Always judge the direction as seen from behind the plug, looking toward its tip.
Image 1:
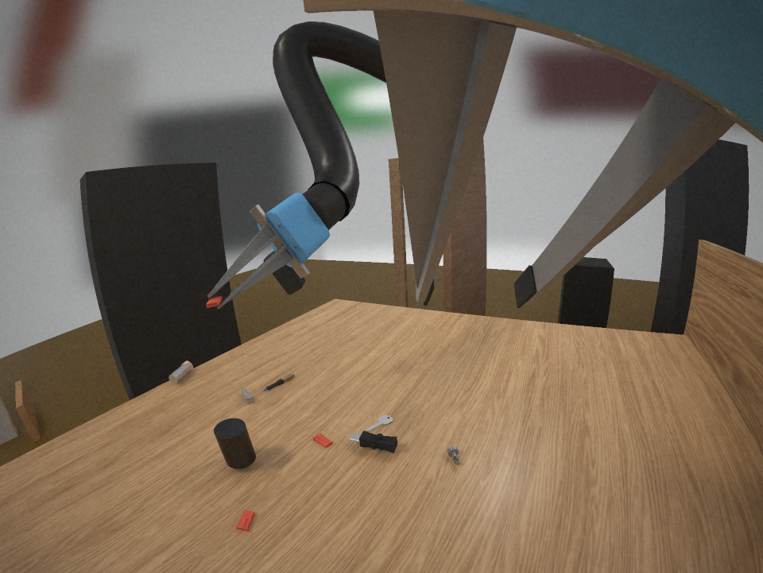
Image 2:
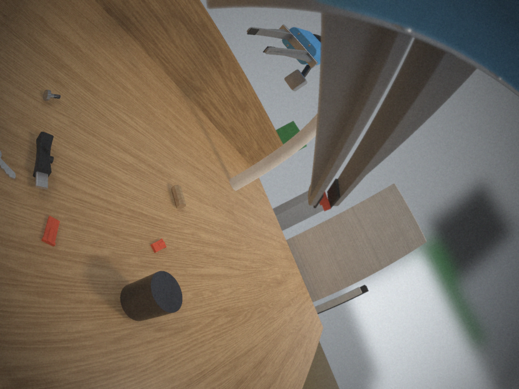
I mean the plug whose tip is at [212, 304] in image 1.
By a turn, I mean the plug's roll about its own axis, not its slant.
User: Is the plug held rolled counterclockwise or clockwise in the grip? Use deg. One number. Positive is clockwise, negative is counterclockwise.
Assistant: -27

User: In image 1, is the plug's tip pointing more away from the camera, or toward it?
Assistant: Toward
